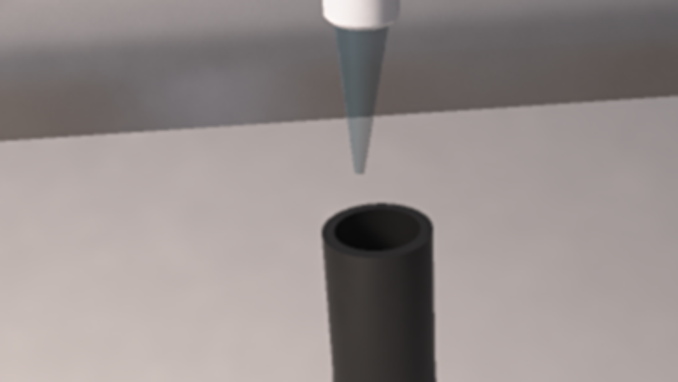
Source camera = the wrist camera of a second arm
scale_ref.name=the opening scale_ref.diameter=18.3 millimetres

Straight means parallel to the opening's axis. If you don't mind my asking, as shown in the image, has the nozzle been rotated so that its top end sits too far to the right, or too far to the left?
Its top end sits 3° too far to the right.
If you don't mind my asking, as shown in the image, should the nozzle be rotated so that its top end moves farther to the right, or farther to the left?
Its top end should move 3° farther to the left.
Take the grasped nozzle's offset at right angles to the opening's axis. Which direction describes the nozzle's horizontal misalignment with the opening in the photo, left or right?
Left
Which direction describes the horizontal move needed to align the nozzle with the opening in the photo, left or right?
Right
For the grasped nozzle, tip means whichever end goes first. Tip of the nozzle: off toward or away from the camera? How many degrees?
Away, 3°
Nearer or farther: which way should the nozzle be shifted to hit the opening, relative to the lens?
Nearer
